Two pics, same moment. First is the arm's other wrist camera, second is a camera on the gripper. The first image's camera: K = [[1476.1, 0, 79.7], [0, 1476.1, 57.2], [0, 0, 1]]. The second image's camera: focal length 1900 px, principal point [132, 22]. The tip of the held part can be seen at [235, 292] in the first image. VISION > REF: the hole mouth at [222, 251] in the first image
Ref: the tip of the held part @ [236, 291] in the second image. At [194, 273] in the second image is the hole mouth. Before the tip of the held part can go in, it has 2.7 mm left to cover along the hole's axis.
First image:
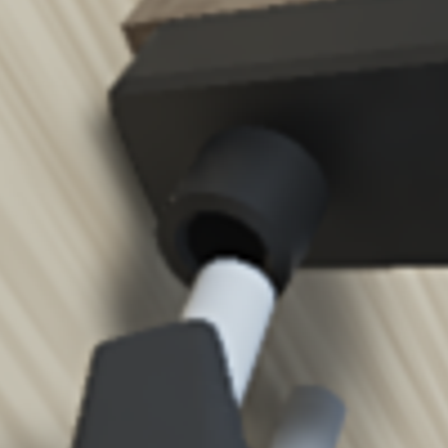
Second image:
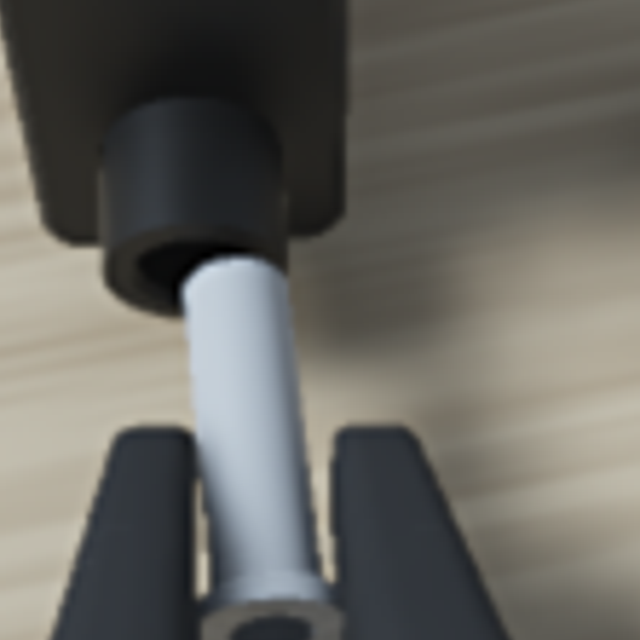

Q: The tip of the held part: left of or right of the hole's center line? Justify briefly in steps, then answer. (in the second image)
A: Tip at [236, 291], hole at [194, 273]
Gap along the axis ≈ 2.7 mm
Pushed straight in, it lands at [235, 263]
Its miss has a component of 40.9 px right
Scale that way ≈ 11.65 px/mm
Offset = 40.9 / 11.65 = 3.5 mm
Final answer: Right
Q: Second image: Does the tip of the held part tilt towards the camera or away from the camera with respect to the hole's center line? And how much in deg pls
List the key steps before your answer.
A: If it were straight, the held part would be seen about 59° from end-on
It's seen about 54° from end-on
Its rear end leans 59 - 54 = 5° towards the camera, so its tip points away from the camera
Final answer: Away, 5 degrees
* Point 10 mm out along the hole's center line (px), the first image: [188, 309]
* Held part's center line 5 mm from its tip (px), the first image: [223, 323]
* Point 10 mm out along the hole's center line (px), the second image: [197, 377]
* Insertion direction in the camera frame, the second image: [0.00, -0.78, 0.62]
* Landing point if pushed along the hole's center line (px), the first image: [243, 276]
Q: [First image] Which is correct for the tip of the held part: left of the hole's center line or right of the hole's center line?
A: Right
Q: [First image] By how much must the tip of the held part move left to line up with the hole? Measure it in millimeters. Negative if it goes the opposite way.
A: 3.3
